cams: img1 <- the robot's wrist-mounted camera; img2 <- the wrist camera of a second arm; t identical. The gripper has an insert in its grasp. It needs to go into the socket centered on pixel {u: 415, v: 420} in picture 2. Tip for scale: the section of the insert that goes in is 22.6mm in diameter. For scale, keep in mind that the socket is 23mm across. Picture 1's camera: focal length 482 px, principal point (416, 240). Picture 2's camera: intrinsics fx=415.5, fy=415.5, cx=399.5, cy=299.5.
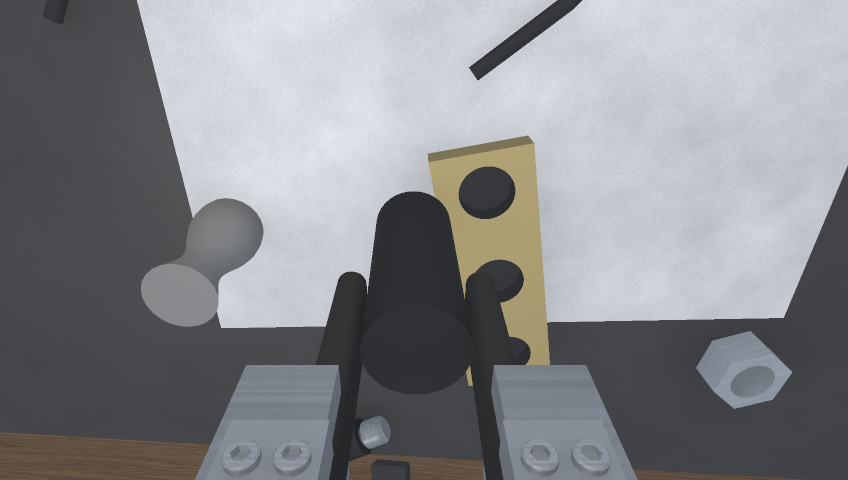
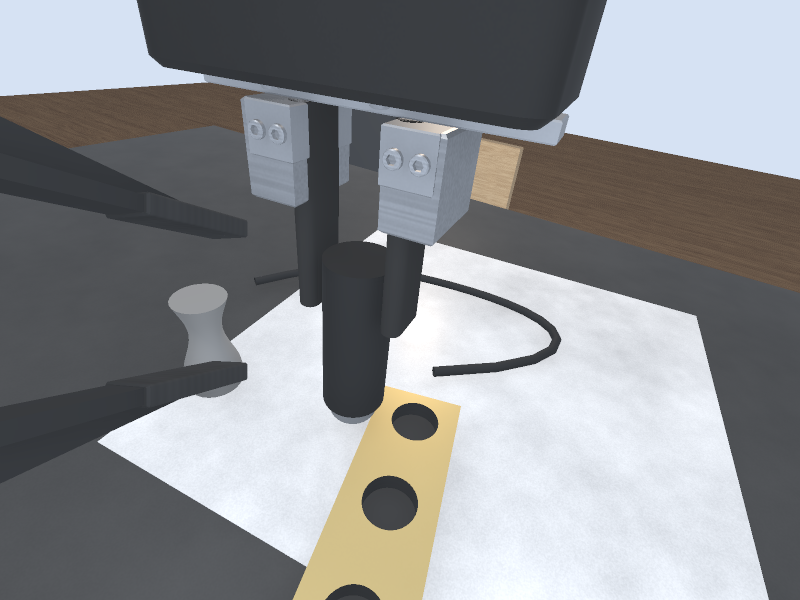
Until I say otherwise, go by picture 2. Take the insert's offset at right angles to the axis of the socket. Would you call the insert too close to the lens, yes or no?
No

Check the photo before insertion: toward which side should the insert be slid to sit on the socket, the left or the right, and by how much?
The right, 31.0 mm

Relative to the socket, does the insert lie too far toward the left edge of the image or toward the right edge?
It lies too far toward the left edge.

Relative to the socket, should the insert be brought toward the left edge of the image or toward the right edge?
It should be brought toward the right edge.
